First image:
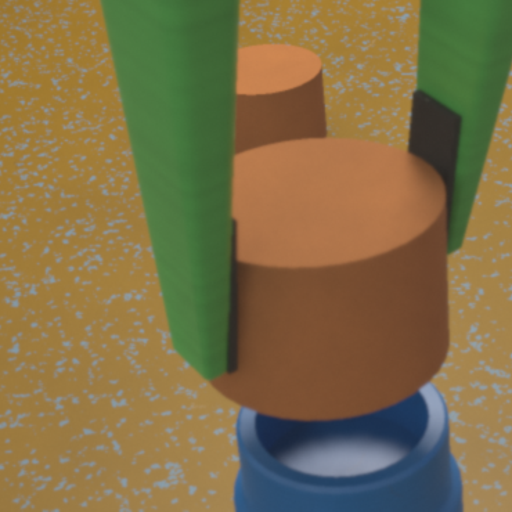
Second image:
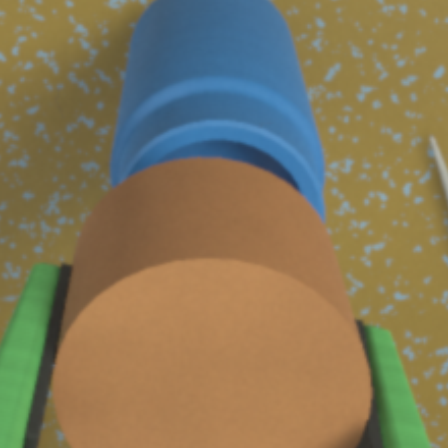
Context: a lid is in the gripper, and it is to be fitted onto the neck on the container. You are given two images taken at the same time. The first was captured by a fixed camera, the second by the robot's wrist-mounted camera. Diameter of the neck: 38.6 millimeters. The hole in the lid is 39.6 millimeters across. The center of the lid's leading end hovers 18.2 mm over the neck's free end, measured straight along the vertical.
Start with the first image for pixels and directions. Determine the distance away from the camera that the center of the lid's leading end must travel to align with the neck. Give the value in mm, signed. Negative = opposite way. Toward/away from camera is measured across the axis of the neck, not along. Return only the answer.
+2.0
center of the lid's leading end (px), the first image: [323, 343]
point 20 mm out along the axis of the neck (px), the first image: [333, 326]
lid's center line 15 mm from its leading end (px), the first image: [317, 269]
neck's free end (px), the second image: [218, 217]
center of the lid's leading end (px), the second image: [203, 274]
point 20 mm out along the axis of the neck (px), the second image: [221, 282]
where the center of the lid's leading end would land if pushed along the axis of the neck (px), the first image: [330, 424]
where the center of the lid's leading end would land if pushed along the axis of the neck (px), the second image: [202, 216]
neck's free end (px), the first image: [341, 416]
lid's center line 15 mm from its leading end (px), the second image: [206, 331]
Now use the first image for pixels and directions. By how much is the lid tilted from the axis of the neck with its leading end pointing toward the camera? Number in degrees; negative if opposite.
+1
